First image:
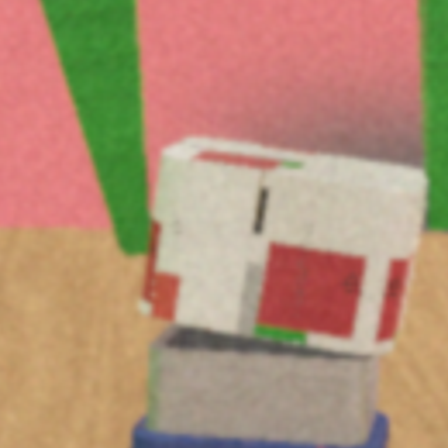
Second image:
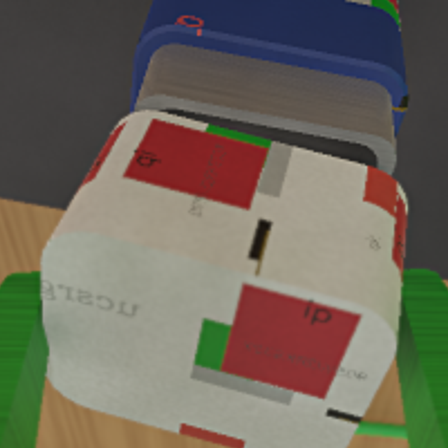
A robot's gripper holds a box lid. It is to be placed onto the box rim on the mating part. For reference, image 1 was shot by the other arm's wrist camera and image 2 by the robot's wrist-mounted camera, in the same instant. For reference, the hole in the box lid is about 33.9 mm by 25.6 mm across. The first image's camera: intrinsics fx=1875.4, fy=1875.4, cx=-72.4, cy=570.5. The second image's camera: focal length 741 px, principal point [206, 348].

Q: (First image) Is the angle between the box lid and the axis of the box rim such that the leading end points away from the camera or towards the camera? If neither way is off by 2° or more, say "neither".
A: neither
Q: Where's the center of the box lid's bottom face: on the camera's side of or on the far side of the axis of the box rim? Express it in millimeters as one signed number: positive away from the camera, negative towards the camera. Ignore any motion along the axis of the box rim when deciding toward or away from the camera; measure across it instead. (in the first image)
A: 4.1
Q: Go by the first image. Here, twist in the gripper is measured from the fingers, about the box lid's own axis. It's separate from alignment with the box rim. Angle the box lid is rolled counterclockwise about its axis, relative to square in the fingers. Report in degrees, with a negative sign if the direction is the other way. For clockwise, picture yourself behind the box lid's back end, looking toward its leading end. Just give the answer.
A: -10
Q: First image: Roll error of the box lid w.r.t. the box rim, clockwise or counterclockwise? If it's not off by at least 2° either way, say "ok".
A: ok
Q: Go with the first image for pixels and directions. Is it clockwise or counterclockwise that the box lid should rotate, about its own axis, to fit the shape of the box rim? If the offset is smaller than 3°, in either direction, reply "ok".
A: ok
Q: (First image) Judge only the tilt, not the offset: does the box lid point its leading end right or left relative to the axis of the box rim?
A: Left
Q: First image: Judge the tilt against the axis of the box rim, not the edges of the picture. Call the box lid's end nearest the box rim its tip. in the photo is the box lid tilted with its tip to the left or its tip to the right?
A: left
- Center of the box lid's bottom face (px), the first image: [271, 319]
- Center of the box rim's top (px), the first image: [266, 339]
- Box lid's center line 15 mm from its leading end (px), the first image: [288, 221]
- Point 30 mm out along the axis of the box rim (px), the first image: [277, 136]
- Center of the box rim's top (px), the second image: [251, 196]
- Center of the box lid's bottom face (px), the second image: [243, 232]
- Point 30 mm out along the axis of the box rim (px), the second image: [230, 374]
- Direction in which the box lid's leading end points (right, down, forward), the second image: [0.22, -0.72, 0.66]
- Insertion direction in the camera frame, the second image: [0.11, -0.75, 0.65]
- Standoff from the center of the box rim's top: 2.4 mm
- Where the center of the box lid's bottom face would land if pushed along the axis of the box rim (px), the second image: [245, 221]
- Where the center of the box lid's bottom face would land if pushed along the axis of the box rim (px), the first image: [270, 334]
